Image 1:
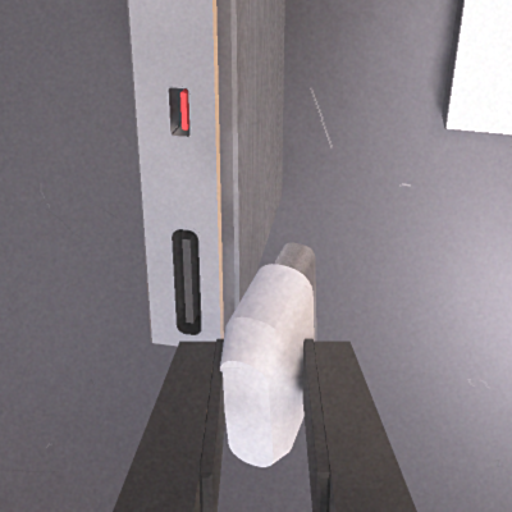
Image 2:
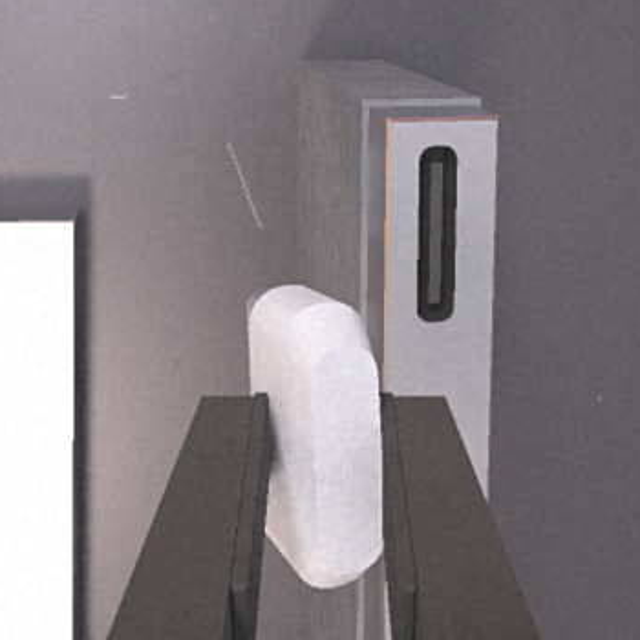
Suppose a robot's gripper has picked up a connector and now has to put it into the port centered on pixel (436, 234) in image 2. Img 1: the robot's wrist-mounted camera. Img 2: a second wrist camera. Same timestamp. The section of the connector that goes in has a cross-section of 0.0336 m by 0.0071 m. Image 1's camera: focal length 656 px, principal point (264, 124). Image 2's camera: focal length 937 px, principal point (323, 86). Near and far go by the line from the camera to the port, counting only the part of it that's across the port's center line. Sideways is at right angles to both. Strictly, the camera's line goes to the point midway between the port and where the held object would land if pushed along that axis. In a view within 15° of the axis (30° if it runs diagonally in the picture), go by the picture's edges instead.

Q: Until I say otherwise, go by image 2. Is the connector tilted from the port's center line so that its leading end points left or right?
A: left

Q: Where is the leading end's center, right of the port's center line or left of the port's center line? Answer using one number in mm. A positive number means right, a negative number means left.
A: -37.9

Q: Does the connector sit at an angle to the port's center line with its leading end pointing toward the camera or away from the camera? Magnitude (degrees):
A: away, 1°
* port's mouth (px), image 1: (187, 283)
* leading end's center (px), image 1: (301, 303)
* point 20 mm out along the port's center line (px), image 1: (164, 330)
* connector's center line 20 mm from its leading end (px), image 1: (267, 373)
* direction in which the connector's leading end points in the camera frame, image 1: [0.37, -0.47, 0.80]
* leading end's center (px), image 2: (272, 395)
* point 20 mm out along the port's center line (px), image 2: (471, 267)
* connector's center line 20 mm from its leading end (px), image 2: (319, 434)
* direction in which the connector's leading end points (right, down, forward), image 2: [-0.37, 0.04, 0.93]
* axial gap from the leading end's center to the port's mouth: 26.0 mm
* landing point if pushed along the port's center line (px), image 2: (255, 333)
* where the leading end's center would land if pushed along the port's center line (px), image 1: (313, 241)
